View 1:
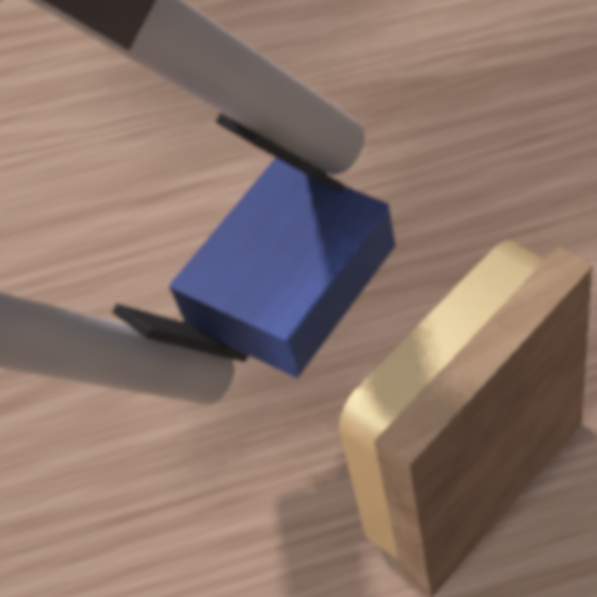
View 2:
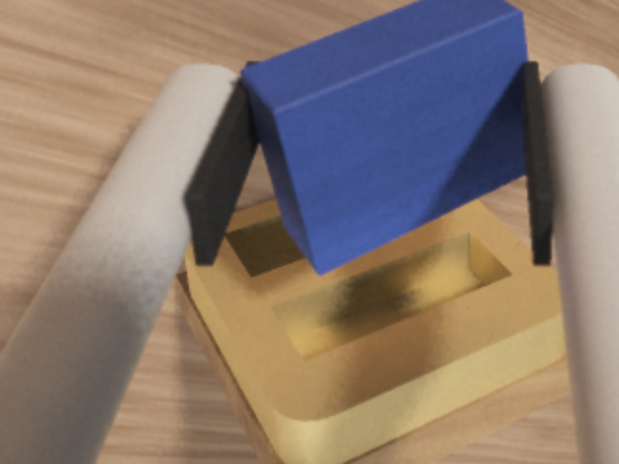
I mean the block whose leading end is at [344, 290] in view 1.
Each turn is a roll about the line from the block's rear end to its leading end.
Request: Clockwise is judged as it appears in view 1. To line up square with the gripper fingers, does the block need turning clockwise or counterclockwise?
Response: counterclockwise
